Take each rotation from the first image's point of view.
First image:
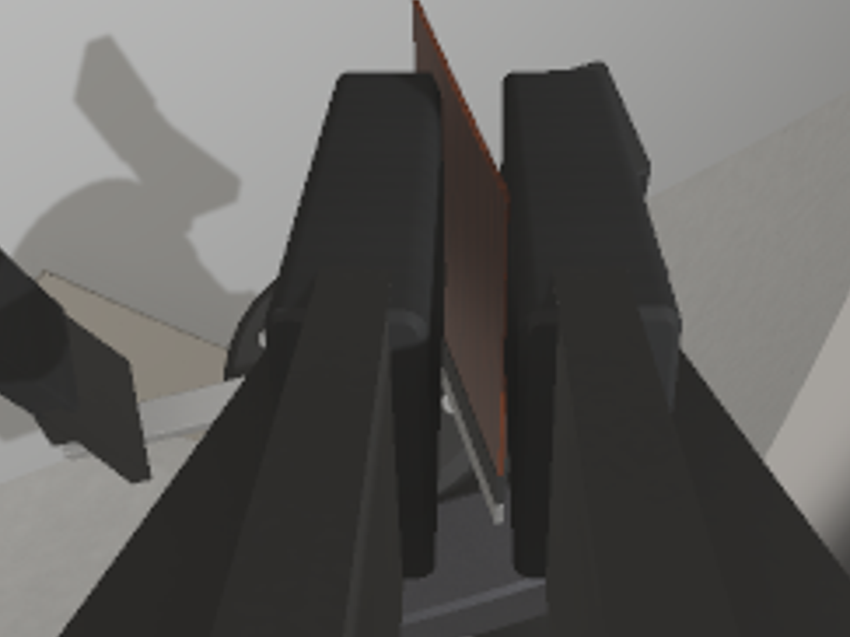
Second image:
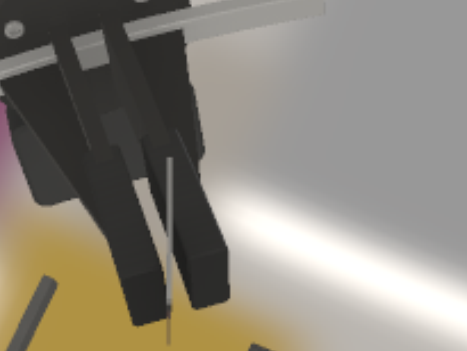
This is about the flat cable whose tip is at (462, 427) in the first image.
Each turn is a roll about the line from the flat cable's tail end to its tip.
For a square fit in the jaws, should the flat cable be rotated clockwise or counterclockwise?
Clockwise
